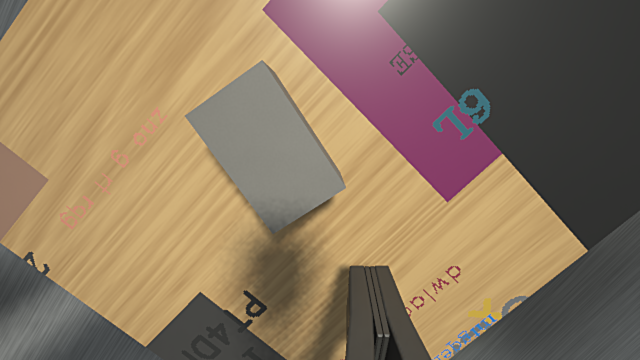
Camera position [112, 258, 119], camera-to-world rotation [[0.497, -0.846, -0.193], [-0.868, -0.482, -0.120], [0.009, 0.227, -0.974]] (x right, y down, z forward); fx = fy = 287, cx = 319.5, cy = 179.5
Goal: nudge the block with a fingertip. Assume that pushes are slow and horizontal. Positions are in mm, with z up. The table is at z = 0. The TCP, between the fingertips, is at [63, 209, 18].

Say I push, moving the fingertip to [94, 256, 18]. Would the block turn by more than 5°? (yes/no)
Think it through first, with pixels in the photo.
The push goes from [366, 286] to [300, 160].
In the photo, it goes mostly up.
The center of mass is at [273, 148].
The push's line passes right of the center of mass.
Pushing up, right of the center of mass, turns it counterclockwise.
Answer: yes
